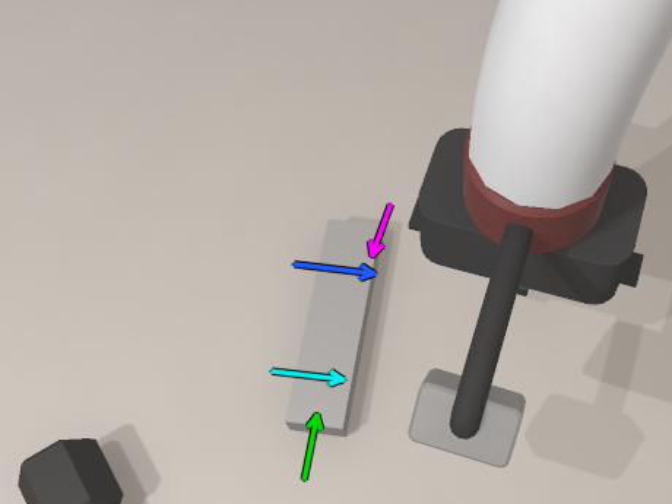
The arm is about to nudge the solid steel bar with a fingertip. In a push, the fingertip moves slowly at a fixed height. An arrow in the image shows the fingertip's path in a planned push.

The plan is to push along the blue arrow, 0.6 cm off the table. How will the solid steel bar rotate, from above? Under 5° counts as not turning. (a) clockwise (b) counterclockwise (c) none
a
